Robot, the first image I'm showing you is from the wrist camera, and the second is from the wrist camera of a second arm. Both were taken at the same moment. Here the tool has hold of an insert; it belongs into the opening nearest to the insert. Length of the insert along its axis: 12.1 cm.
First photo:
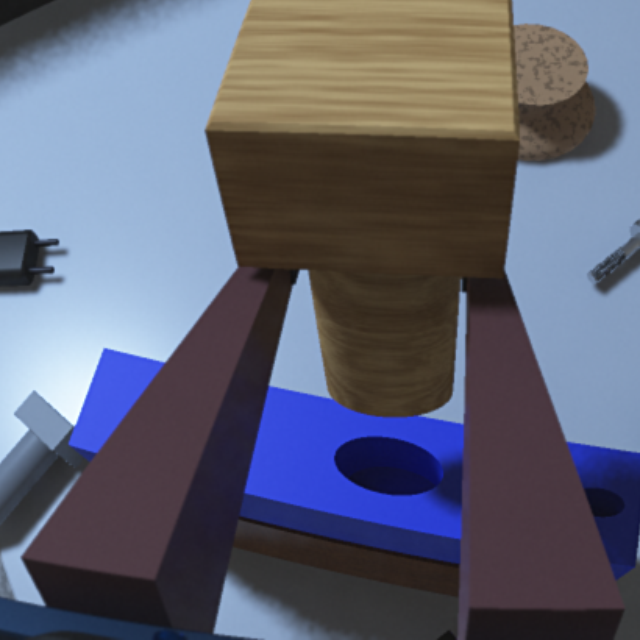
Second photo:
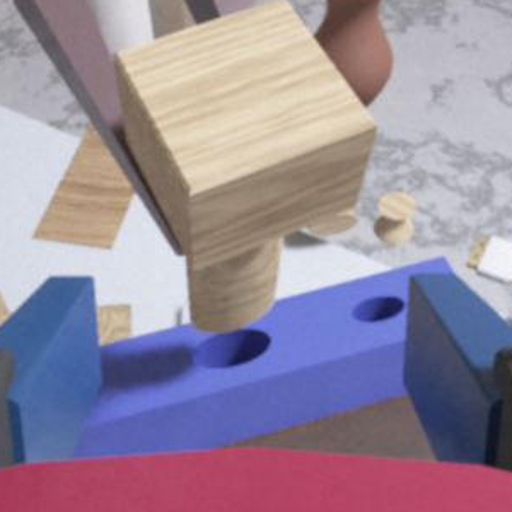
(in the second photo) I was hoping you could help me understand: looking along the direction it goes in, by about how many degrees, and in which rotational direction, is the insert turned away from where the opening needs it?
9° counterclockwise
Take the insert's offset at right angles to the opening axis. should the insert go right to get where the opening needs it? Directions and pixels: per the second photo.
no
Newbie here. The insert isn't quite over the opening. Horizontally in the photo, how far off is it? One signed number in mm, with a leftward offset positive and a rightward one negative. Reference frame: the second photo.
-1.9 mm
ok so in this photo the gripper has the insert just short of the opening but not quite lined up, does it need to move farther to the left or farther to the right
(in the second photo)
farther to the left
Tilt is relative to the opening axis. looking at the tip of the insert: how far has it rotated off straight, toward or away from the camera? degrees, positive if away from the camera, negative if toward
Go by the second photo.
+10°
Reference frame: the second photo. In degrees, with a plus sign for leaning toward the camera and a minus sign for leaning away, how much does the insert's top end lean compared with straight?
+10°
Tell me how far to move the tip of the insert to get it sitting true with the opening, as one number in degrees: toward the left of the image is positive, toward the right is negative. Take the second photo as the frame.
-3°
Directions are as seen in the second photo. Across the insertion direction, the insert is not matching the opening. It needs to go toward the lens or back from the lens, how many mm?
Back from the lens, 10.8 mm.
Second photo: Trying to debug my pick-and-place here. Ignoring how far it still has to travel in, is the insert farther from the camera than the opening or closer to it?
Closer
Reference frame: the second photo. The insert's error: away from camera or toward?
Toward the camera.
